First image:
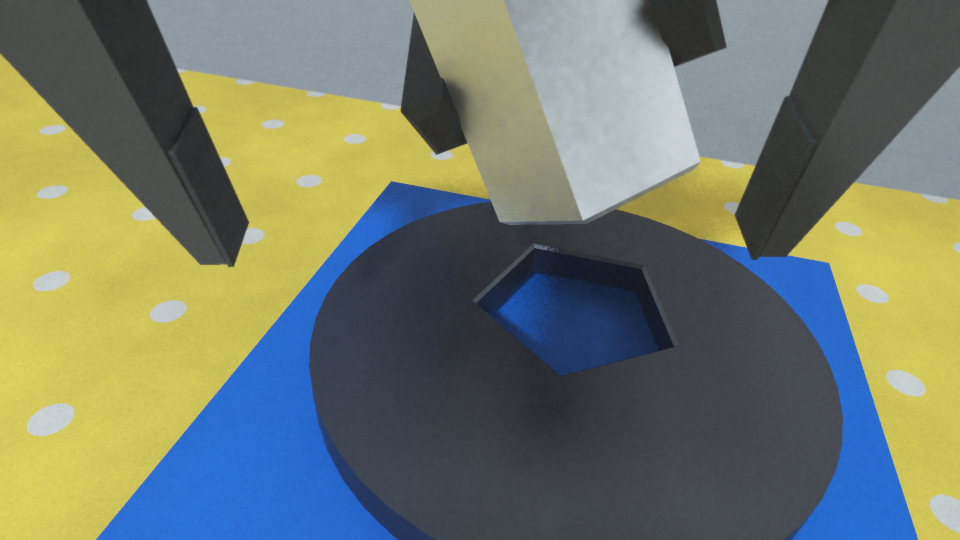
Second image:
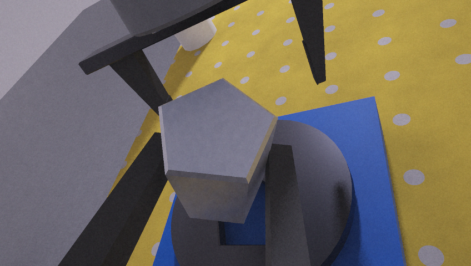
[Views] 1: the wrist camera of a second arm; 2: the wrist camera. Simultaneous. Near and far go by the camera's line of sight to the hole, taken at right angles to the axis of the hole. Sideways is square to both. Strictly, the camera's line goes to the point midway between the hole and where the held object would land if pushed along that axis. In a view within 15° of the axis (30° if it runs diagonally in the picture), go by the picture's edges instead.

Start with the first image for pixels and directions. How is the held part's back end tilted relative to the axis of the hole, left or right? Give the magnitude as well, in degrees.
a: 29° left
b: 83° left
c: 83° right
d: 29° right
a
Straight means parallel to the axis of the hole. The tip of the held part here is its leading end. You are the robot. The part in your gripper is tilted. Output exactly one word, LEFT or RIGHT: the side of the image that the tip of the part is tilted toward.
RIGHT
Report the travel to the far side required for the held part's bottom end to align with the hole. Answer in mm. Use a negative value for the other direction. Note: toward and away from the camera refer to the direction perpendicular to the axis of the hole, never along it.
-1
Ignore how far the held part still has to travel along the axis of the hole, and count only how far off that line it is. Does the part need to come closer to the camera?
Yes.
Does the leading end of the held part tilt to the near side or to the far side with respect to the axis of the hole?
Near side
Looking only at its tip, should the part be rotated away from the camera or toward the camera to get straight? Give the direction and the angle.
Away from the camera, 12°
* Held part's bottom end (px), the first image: (598, 189)
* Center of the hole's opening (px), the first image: (577, 301)
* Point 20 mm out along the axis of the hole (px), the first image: (592, 223)
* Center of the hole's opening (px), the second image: (247, 209)
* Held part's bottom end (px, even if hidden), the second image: (221, 185)
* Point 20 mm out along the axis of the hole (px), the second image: (228, 190)
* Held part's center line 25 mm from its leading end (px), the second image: (218, 164)
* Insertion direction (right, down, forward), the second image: [0.47, 0.61, 0.64]
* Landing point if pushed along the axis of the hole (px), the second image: (247, 211)
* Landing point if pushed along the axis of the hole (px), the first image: (577, 298)
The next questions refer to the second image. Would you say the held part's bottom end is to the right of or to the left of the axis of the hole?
Left
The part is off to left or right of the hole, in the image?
Left
